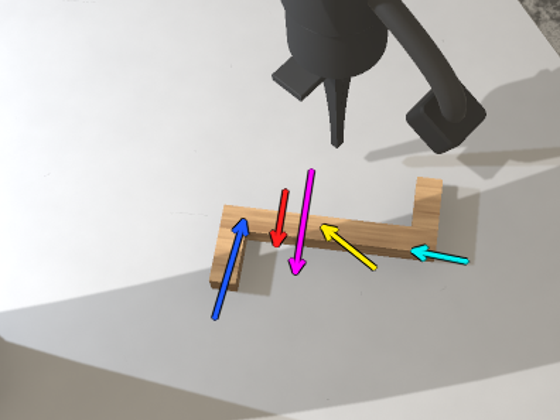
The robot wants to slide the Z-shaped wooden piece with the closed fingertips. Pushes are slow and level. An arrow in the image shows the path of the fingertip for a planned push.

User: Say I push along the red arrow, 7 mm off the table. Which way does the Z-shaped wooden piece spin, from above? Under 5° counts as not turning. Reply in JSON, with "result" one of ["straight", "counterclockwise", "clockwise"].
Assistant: {"result": "counterclockwise"}
